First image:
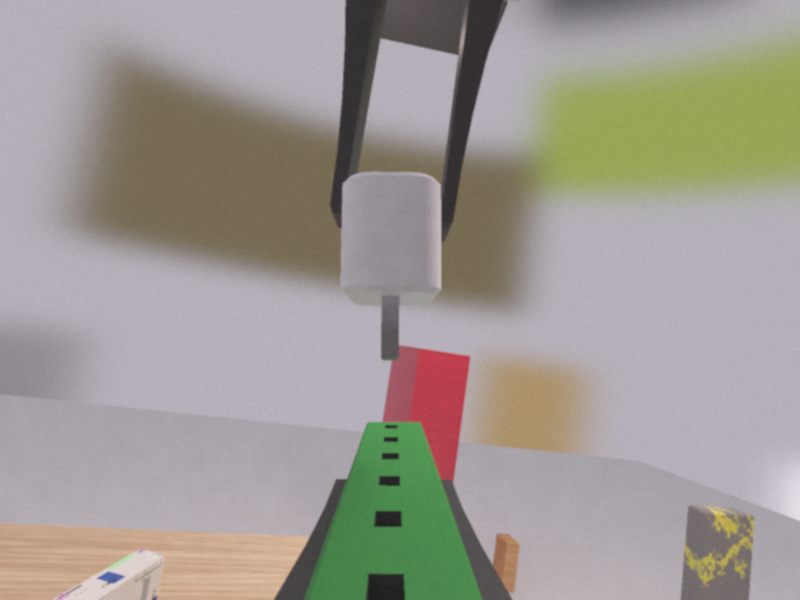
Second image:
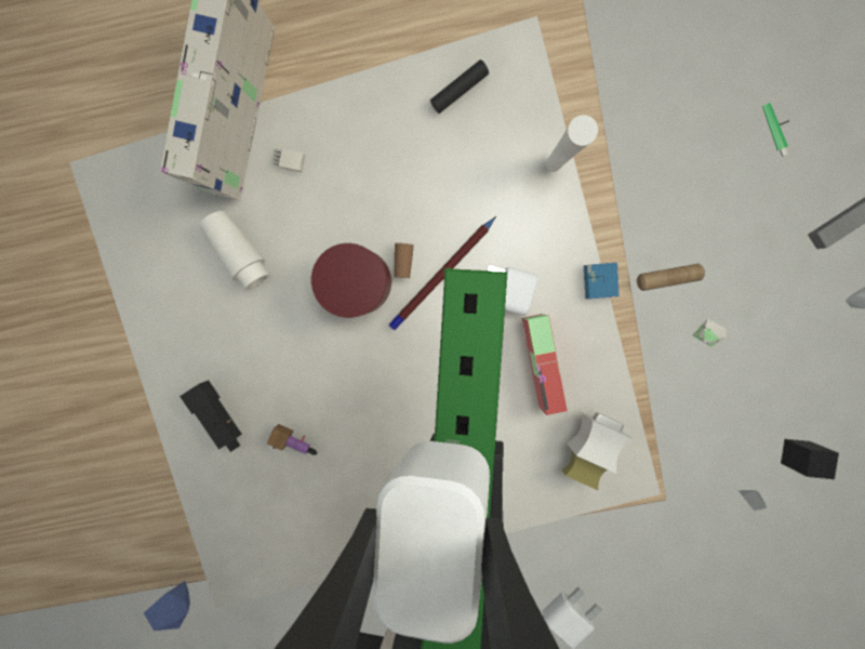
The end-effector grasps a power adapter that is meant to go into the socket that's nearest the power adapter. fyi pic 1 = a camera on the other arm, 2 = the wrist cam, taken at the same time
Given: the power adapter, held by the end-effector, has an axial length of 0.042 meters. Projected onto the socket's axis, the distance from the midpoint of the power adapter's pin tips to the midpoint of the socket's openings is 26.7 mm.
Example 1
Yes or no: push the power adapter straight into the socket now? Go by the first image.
Yes. It's lined up and straight, so slide it straight in.

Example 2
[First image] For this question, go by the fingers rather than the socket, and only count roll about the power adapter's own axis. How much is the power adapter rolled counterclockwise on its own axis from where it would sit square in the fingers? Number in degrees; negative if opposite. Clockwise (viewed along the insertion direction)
0
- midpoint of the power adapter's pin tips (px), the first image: [390, 358]
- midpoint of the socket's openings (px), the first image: [389, 467]
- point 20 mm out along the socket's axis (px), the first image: [390, 385]
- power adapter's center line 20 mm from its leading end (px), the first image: [391, 281]
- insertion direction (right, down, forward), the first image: [0.00, 0.99, -0.10]
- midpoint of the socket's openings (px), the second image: [460, 455]
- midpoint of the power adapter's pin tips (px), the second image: [450, 485]
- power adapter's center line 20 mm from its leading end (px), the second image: [440, 515]
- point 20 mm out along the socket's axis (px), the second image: [453, 476]
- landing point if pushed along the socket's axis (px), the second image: [460, 455]
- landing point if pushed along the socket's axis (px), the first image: [389, 467]
